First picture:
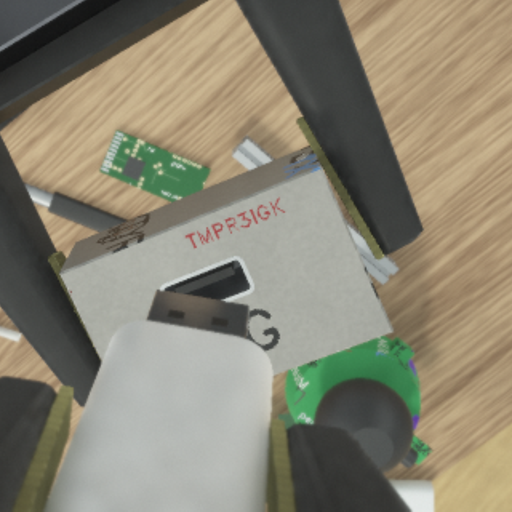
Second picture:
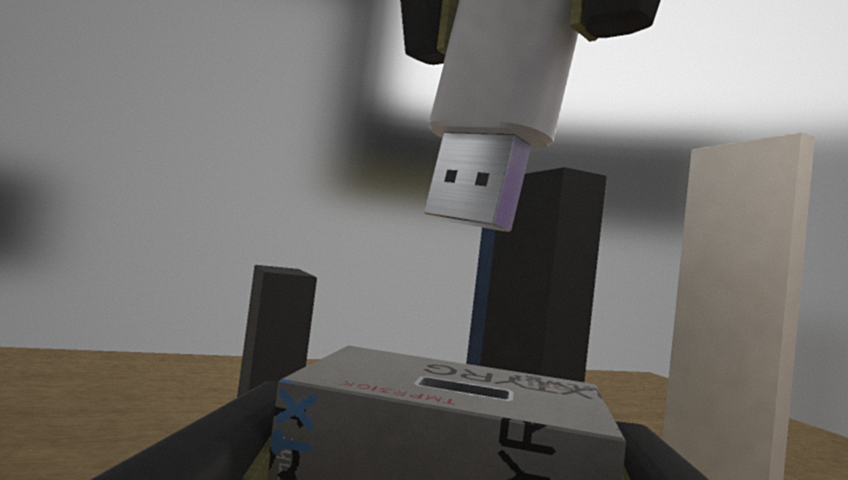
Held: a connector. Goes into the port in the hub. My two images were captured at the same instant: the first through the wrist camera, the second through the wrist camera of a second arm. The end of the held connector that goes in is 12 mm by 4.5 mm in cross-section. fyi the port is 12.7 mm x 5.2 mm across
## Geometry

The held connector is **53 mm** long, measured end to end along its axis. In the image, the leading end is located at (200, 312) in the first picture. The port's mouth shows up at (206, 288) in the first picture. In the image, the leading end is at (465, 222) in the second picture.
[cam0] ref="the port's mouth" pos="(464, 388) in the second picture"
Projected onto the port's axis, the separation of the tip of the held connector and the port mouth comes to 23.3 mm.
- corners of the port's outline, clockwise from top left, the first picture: (162, 288), (238, 258), (251, 288), (176, 317)
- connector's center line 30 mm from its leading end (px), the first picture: (167, 462)
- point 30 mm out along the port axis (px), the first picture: (201, 377)
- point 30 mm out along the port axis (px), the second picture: (488, 180)
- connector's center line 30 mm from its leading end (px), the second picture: (517, 13)
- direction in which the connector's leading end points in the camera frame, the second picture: [-0.24, 0.97, -0.07]
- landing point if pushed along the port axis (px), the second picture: (445, 395)
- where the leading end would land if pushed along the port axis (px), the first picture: (204, 253)
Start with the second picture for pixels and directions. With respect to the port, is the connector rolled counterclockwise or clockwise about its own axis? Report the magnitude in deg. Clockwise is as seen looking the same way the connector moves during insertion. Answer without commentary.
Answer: clockwise, 31°
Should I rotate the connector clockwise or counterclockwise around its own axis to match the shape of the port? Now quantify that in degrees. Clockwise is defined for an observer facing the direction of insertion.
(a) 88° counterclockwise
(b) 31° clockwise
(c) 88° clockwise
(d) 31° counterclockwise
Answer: d
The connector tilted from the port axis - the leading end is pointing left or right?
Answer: left
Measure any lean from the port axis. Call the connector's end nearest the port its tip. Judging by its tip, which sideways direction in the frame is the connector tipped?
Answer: Left
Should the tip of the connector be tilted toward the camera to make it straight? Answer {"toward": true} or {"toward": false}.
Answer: {"toward": false}
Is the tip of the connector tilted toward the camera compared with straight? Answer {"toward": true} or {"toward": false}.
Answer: {"toward": true}
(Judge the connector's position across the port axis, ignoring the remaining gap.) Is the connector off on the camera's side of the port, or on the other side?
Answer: the camera's side
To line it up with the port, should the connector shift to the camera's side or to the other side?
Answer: the other side
